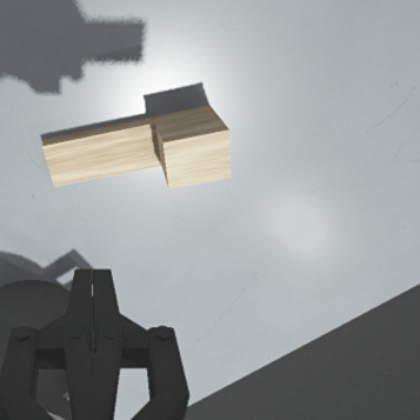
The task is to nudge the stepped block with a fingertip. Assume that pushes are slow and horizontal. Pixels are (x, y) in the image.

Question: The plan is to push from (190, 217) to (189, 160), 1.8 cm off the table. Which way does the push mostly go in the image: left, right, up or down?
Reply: up

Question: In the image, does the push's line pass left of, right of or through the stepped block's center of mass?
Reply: Right of it

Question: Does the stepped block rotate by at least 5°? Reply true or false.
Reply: true
